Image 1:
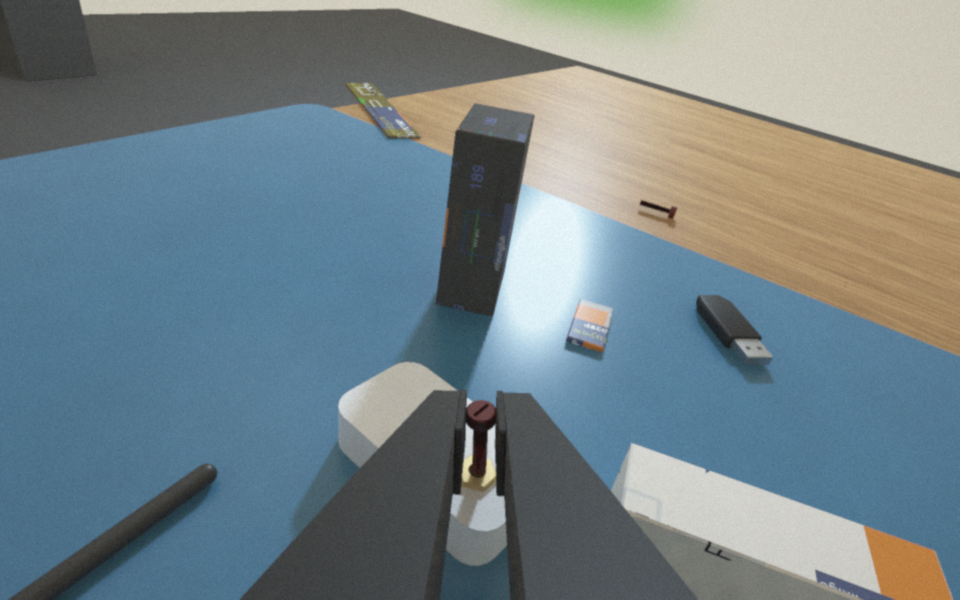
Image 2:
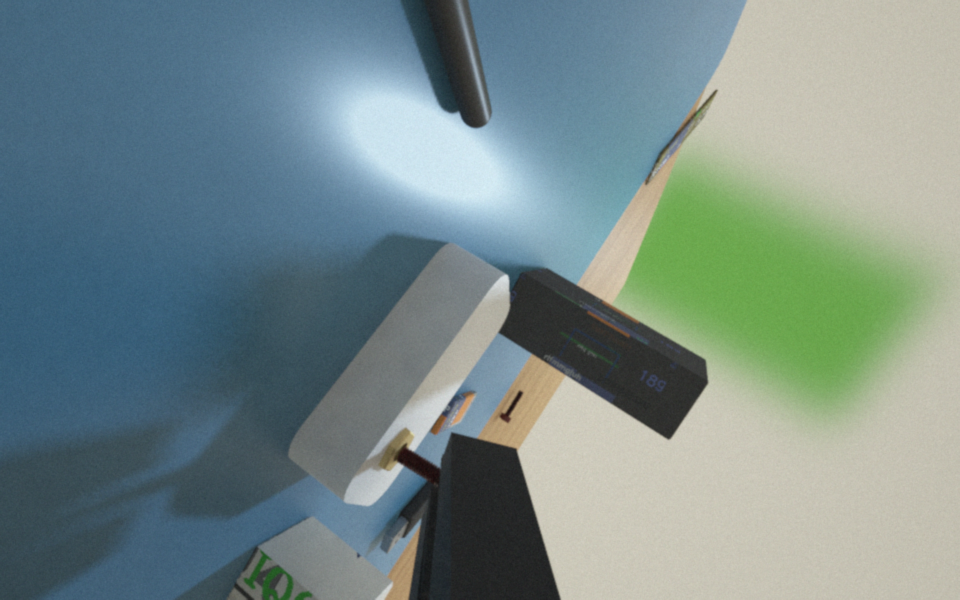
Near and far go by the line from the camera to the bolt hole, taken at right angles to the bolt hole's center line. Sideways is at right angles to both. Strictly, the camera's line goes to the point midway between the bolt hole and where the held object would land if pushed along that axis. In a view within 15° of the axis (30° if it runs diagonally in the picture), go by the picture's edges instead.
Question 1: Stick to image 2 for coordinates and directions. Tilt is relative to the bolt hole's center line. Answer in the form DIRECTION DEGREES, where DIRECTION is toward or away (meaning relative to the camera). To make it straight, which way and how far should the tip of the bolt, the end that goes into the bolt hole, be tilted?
toward 5.1

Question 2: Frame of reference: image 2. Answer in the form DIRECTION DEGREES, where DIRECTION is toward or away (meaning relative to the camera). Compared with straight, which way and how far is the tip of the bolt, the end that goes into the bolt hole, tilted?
away 5.1

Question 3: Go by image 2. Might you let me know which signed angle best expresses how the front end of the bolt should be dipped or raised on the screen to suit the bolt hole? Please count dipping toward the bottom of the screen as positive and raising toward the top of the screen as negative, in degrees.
-4.4°

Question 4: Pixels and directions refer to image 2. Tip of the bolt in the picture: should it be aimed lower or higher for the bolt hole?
higher
